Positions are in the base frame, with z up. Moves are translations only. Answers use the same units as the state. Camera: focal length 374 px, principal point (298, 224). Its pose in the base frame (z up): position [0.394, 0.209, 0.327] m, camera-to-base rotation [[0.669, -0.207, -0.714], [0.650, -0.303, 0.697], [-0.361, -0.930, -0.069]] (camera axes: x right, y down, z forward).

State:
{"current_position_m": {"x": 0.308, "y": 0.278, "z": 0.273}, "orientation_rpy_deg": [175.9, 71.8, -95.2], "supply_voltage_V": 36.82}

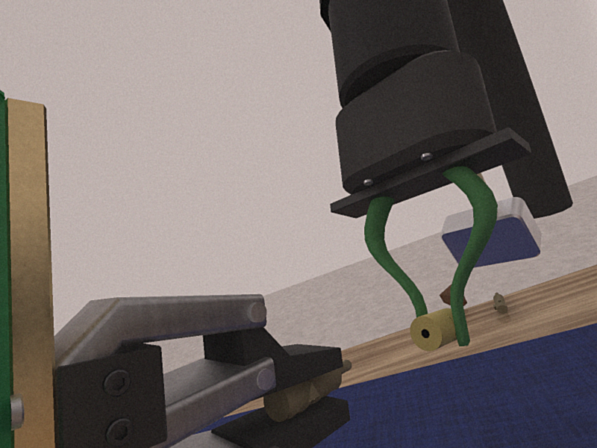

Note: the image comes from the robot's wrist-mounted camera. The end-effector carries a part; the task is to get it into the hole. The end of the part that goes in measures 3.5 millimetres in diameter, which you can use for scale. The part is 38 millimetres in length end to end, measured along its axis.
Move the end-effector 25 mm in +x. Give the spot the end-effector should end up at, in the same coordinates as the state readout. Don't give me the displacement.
{"x": 0.333, "y": 0.278, "z": 0.273}

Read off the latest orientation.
[175.9, 71.8, -95.2]

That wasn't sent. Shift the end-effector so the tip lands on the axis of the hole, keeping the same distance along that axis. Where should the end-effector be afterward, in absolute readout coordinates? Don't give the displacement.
{"x": 0.308, "y": 0.278, "z": 0.273}
